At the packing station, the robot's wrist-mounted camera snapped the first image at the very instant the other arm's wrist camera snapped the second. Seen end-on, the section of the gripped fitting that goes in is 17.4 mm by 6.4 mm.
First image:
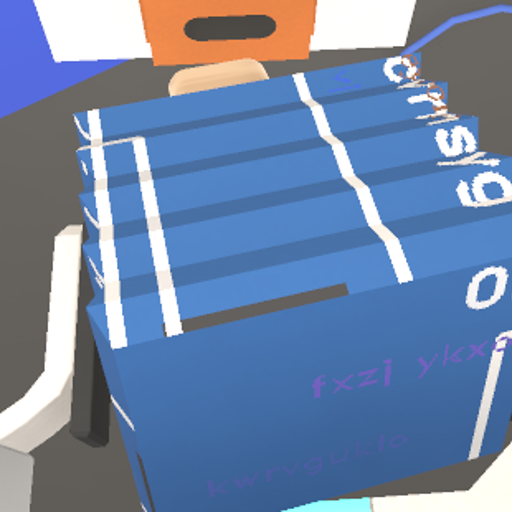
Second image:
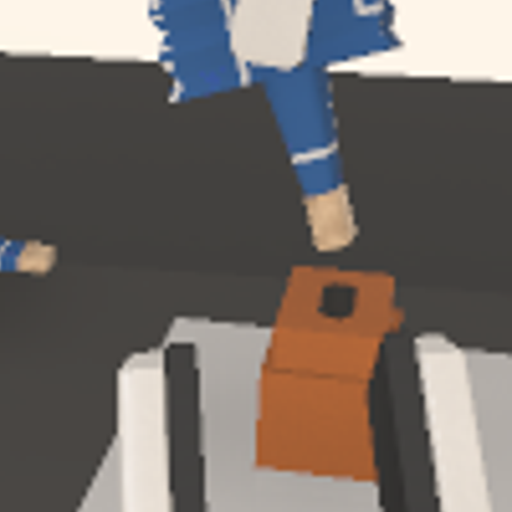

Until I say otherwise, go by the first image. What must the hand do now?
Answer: Swing the gripped fitting's back end 10.7° left and 18.9° farther from the camera, pivoting on its tip. Shift the gripped fitting 2.9 mm right and 0.8 mm farther from the camera. Then guide it straight in.
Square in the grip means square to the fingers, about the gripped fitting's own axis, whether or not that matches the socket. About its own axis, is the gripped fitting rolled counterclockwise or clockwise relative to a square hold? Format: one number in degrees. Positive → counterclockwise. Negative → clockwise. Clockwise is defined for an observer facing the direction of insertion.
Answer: 1.7
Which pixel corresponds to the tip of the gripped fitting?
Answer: (216, 78)
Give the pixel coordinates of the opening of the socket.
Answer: (230, 28)
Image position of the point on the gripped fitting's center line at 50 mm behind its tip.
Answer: (296, 290)
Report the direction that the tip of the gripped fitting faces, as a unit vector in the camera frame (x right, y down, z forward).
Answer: [-0.23, -0.55, 0.80]
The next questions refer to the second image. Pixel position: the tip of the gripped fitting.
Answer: (337, 241)
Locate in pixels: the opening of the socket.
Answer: (338, 300)
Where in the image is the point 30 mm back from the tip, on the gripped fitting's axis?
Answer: (298, 84)
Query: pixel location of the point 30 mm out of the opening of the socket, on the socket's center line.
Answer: (349, 148)
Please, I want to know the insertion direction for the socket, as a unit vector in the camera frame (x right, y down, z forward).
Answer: [-0.04, 0.96, 0.28]
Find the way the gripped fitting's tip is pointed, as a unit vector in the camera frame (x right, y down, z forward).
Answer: [0.24, 0.97, 0.04]
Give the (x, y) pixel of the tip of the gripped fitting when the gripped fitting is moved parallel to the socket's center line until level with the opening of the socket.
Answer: (332, 305)
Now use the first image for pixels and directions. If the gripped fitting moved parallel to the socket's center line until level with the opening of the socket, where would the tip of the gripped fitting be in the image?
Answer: (214, 25)
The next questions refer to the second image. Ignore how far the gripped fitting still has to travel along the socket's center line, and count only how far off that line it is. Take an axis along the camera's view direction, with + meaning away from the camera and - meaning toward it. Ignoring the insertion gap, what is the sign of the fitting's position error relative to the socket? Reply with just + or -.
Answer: -
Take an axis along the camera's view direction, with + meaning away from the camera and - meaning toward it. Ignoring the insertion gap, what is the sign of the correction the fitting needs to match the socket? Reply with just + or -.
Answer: +
